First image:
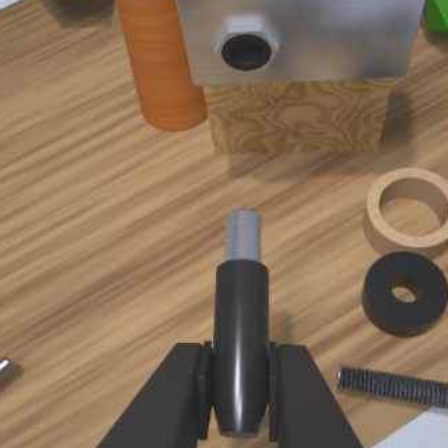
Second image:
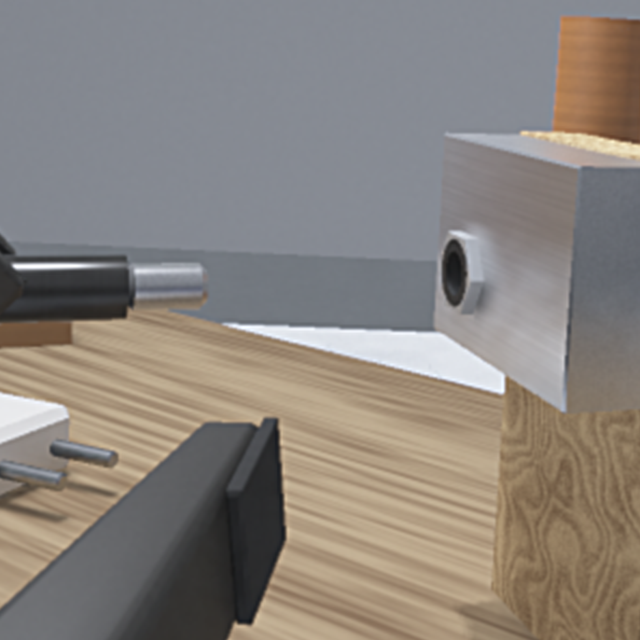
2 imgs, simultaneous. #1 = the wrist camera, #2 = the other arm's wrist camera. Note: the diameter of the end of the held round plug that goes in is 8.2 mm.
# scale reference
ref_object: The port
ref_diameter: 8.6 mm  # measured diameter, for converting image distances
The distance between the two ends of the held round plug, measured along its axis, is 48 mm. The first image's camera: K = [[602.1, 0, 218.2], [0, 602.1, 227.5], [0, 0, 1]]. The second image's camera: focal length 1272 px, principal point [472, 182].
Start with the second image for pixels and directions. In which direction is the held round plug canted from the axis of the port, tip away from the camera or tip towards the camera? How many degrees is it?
0°

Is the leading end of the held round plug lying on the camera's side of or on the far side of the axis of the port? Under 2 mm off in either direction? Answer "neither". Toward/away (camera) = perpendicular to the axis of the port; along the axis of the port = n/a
neither

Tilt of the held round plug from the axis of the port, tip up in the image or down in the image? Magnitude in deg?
0°

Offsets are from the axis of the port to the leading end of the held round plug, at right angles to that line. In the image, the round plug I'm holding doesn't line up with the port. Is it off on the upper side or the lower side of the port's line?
lower

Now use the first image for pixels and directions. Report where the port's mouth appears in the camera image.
[246, 53]

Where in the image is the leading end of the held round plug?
[243, 214]

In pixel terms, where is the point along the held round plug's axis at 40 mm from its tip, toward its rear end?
[239, 392]

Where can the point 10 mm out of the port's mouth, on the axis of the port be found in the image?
[245, 82]

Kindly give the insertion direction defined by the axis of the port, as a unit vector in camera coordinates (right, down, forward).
[0.04, -0.88, 0.47]

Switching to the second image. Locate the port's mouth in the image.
[454, 272]

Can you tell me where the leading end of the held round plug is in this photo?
[205, 285]

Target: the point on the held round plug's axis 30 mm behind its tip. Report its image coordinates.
[28, 289]

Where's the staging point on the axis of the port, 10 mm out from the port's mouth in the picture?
[405, 273]

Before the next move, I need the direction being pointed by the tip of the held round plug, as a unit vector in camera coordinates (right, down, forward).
[0.92, 0.01, 0.38]

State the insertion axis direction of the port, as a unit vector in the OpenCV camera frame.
[0.92, 0.01, 0.38]

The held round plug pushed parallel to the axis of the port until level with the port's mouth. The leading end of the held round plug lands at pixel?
[453, 280]

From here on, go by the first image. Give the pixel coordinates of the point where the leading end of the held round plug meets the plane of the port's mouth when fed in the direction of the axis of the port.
[246, 57]
